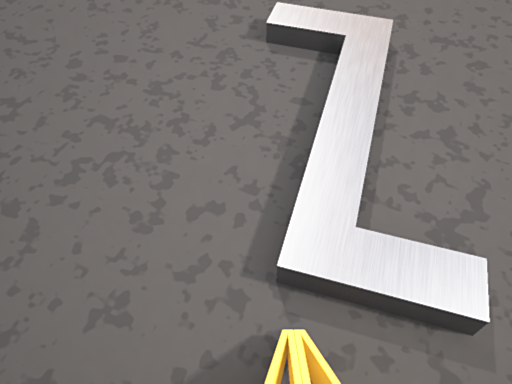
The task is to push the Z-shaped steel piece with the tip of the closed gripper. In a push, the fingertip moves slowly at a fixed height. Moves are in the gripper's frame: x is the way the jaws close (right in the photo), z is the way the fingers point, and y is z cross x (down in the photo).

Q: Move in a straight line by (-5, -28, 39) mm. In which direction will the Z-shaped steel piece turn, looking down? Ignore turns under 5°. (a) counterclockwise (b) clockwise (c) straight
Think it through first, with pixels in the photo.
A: The push goes from (293, 340) to (270, 197).
In the photo, it goes mostly up.
The center of mass is at (347, 122).
The push's line passes left of the center of mass.
Pushing up, left of the center of mass, turns it clockwise.
Answer: b
